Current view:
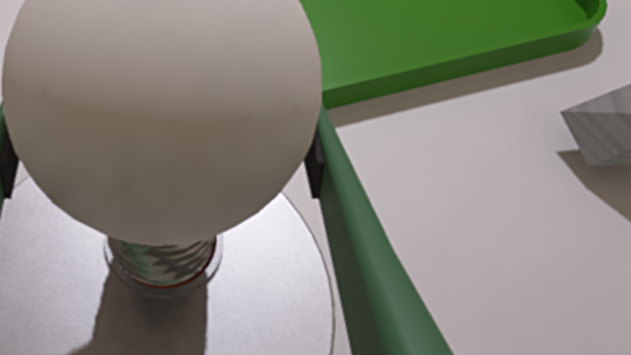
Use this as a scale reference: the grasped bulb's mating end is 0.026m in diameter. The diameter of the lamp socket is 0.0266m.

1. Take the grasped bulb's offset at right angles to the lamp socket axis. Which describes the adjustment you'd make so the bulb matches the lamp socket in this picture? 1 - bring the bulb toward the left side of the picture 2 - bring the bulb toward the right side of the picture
2
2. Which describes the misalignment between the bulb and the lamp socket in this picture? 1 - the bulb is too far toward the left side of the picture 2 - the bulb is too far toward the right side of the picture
1
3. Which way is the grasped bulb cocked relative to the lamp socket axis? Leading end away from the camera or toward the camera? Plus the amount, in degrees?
0 degrees
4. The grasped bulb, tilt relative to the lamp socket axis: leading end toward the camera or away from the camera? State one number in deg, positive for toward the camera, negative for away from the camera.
0
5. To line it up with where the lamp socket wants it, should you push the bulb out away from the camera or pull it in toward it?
Push out
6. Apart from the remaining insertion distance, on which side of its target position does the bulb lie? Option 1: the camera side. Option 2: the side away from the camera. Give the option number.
1
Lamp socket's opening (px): [163, 236]
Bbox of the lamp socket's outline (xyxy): [111, 189, 217, 288]
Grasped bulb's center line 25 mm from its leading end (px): [161, 180]
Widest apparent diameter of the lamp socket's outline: 106 px
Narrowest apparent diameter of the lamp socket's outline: 98 px
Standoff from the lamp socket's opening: 9.9 mm
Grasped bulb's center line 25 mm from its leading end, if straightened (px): [162, 181]
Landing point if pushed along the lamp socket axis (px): [161, 253]
